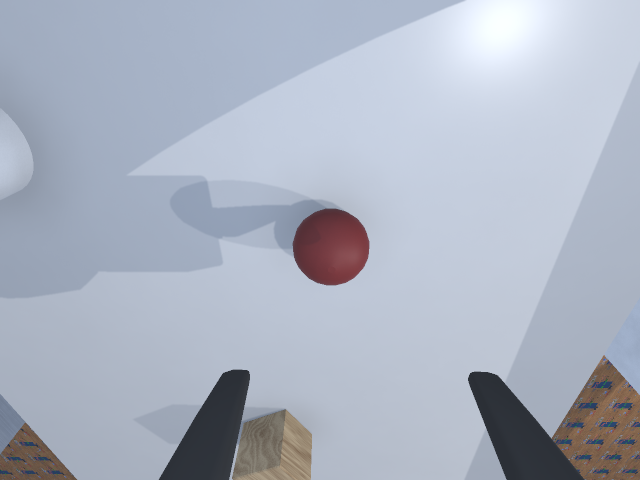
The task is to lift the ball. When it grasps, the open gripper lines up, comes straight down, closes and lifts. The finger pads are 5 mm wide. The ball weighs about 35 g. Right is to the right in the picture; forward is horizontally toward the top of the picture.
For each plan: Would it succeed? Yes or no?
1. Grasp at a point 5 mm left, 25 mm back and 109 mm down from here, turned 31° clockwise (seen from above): Yes
